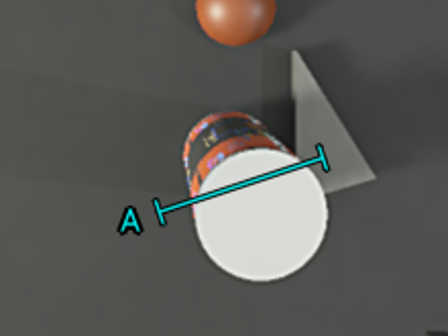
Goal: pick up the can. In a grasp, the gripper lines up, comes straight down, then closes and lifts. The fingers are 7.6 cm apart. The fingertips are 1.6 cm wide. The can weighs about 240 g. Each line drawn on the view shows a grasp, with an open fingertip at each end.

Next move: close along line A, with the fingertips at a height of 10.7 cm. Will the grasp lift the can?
Yes.
